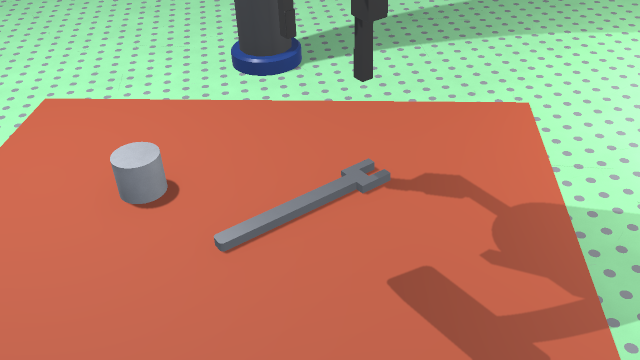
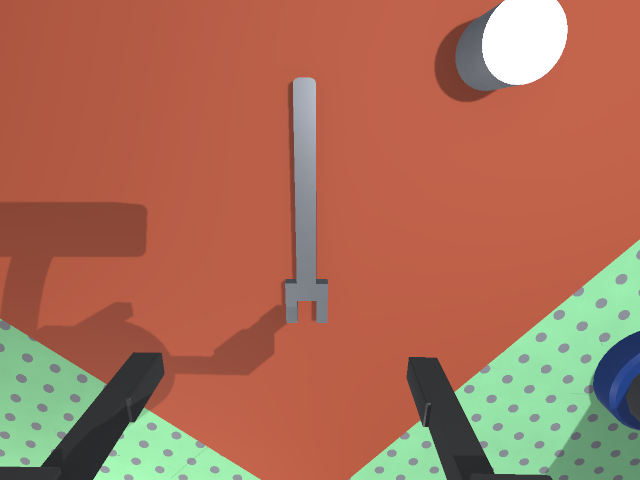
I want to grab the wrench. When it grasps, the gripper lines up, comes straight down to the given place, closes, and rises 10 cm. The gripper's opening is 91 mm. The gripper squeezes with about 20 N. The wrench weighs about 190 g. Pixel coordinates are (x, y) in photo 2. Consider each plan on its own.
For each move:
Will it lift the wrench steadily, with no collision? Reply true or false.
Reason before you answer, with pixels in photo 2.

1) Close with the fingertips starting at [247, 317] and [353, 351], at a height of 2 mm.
Way in: clear.
Between the pads: nothing. They close 5 mm to the side of it.
Answer: false

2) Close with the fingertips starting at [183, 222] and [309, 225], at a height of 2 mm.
Way in: a finger hits the wrench at [309, 233].
Answer: false

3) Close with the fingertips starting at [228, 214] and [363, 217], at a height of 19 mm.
Way in: clear.
Between the pads: nothing. They close 10 mm short of it.
Answer: false
